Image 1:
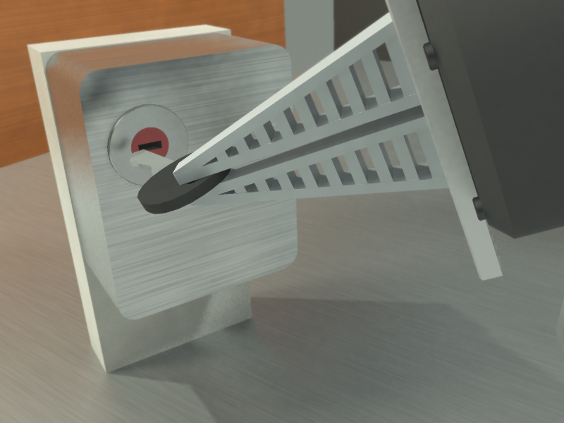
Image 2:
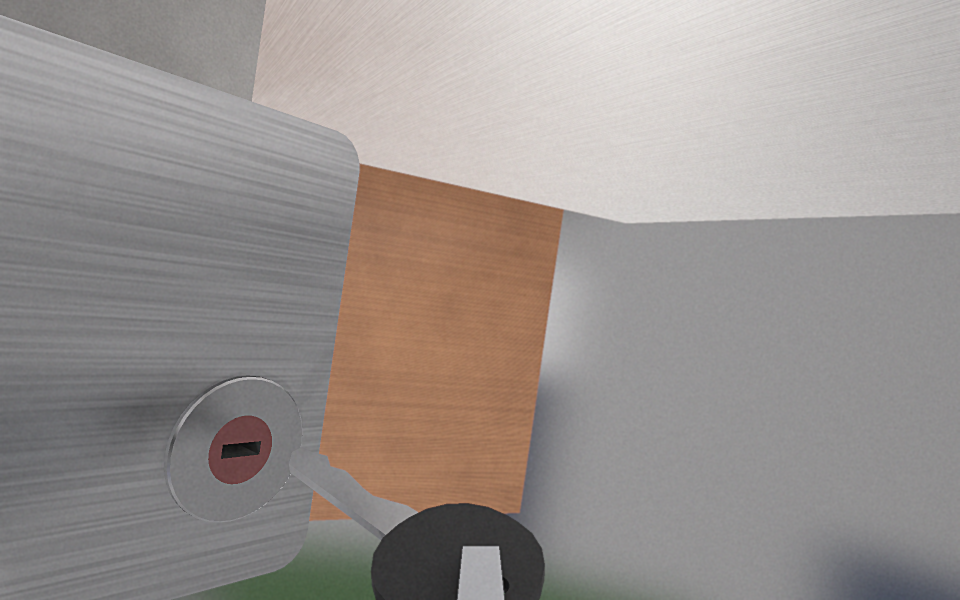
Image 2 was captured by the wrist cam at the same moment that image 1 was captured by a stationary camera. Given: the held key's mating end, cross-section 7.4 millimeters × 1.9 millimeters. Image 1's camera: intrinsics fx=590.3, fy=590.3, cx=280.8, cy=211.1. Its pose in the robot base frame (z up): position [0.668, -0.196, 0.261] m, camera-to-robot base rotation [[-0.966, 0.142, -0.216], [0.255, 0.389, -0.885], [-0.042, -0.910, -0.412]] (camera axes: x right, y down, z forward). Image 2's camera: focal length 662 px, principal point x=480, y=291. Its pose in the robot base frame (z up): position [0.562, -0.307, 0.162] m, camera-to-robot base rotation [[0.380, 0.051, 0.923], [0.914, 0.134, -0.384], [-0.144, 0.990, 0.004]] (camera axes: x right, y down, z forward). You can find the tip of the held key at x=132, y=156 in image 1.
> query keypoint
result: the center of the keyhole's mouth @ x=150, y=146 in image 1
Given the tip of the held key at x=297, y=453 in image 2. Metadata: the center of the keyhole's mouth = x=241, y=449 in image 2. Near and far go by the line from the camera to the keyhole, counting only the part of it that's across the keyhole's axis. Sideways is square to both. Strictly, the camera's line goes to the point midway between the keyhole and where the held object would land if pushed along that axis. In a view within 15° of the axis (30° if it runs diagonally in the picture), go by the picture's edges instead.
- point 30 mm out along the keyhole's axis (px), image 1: x=185, y=170
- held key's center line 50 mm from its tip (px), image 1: x=193, y=182
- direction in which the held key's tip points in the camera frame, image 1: [-0.52, -0.21, 0.83]
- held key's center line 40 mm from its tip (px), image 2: x=438, y=553
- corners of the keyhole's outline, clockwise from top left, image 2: x=222, y=444, x=261, y=440, x=259, y=454, x=220, y=458
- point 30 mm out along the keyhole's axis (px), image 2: x=338, y=498
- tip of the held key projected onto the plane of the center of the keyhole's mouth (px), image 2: x=279, y=445
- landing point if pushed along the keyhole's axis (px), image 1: x=126, y=151
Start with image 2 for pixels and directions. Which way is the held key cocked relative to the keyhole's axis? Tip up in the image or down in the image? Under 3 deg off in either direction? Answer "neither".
up
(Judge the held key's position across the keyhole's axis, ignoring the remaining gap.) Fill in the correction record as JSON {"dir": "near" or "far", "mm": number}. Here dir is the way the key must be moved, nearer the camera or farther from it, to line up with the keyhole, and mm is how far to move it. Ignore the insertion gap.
{"dir": "near", "mm": 7}
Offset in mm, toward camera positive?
-7 mm
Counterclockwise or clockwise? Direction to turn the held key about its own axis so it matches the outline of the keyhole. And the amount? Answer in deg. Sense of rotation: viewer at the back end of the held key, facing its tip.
clockwise, 21 deg
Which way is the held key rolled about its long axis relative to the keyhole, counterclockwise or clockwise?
counterclockwise
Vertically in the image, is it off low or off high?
High
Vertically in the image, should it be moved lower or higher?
Lower
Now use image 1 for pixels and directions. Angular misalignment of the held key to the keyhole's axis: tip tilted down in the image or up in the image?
down
